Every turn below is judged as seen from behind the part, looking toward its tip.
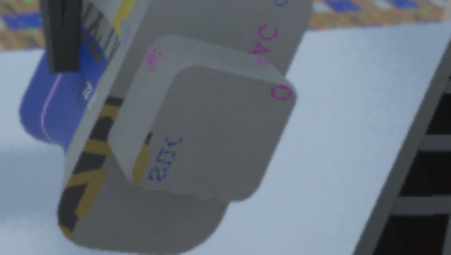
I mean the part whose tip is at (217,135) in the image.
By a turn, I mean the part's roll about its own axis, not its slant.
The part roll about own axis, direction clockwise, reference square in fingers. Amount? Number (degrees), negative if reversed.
-16

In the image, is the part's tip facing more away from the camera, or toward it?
Toward
